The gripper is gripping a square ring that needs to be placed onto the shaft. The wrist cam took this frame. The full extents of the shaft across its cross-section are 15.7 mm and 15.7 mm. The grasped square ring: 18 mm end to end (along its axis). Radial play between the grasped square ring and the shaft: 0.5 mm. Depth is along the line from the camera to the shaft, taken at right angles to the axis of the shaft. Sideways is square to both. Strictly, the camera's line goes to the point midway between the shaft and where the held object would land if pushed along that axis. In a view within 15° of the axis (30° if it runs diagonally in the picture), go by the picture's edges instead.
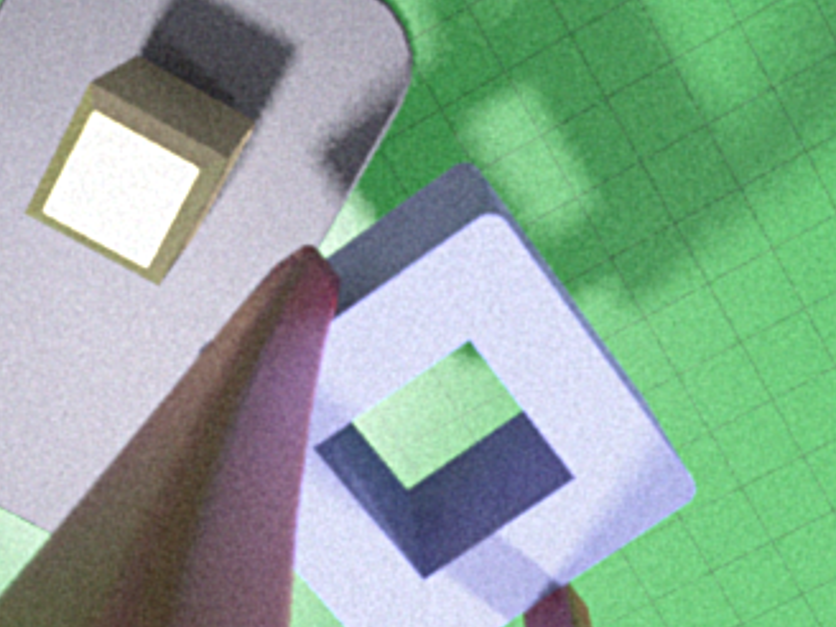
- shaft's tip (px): (120, 190)
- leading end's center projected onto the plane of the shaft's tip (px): (428, 356)
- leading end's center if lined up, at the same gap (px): (102, 207)
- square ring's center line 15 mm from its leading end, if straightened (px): (423, 439)
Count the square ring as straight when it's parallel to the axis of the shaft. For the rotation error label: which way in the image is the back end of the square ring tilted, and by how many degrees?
Right, 7°
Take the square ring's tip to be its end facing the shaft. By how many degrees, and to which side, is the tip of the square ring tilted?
7° to the left
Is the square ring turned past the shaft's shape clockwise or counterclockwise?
clockwise
